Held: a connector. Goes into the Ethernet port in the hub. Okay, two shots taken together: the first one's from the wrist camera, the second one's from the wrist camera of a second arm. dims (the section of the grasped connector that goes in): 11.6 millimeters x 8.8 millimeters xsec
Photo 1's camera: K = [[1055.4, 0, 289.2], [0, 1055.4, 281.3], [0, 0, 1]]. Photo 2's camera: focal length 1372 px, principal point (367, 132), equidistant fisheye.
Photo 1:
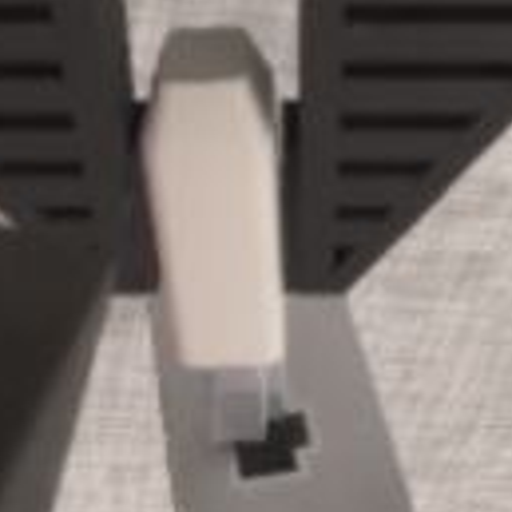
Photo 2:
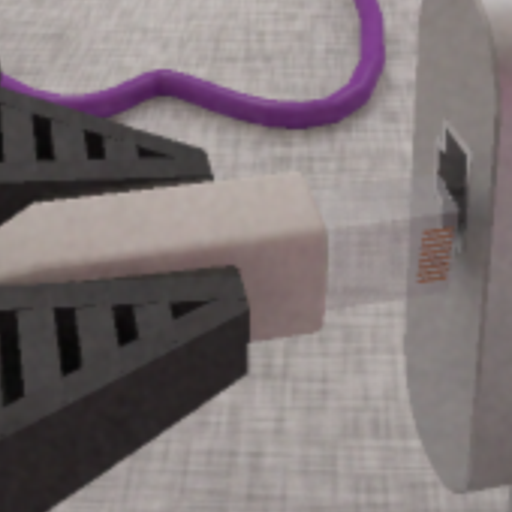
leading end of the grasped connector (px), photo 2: (444, 233)

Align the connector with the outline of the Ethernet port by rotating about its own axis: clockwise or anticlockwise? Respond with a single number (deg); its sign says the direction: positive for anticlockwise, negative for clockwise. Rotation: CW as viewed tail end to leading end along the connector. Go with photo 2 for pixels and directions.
10.9

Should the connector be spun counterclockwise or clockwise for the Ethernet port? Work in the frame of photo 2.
Counterclockwise

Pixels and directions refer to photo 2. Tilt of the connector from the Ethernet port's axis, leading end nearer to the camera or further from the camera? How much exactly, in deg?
further, 1.3°
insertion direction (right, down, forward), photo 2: [0.96, -0.09, 0.25]
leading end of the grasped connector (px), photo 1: (240, 404)
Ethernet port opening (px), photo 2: (454, 191)
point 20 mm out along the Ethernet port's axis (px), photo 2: (275, 210)
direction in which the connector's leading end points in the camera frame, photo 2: [0.96, -0.11, 0.27]
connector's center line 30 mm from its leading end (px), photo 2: (174, 270)
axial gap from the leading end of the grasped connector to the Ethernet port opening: 1.5 mm
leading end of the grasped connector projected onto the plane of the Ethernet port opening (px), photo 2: (457, 231)
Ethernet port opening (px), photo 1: (261, 435)
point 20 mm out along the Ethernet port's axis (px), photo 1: (258, 321)

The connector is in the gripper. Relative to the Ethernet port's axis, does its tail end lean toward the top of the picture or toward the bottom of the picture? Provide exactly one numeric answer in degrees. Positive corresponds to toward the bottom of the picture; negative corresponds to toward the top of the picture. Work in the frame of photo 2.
1.4
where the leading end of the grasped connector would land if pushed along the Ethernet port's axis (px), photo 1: (240, 412)

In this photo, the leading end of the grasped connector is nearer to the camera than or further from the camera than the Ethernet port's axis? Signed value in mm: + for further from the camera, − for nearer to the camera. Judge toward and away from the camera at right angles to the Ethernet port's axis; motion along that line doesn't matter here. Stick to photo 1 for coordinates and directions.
3.7
